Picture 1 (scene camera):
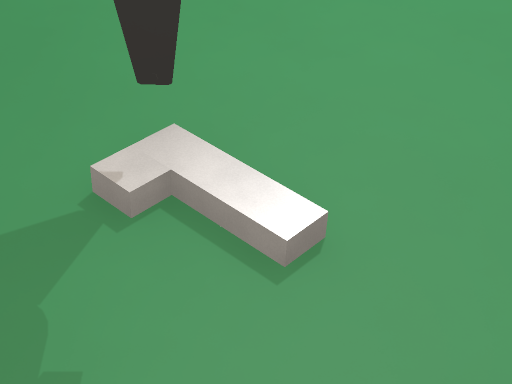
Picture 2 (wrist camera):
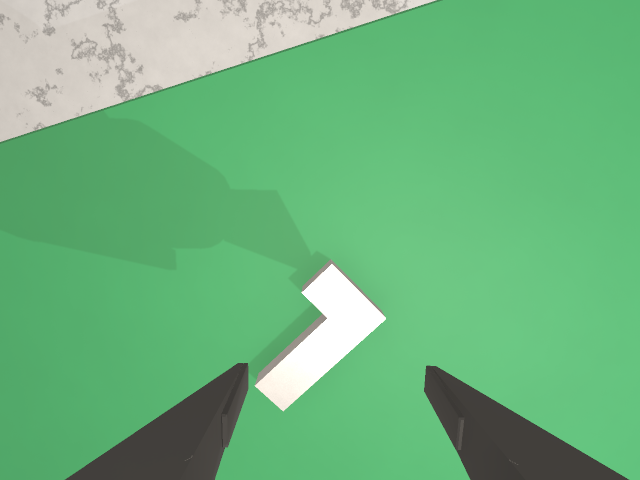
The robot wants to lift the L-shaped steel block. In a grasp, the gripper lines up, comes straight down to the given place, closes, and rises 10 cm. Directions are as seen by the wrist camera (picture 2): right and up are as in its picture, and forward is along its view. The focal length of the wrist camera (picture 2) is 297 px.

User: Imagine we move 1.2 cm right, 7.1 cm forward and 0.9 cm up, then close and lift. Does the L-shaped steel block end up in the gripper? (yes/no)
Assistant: yes

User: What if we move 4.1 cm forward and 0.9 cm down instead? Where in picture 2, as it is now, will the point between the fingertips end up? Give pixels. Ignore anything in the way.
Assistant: (332, 358)

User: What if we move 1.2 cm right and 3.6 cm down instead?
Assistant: (365, 461)

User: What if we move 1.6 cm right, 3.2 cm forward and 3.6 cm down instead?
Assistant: (364, 416)

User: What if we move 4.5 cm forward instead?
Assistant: (332, 340)

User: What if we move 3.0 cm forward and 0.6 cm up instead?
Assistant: (333, 338)

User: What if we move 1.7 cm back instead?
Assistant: (339, 398)

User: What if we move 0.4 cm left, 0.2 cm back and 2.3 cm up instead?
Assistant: (327, 324)

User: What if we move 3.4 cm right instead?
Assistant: (416, 376)
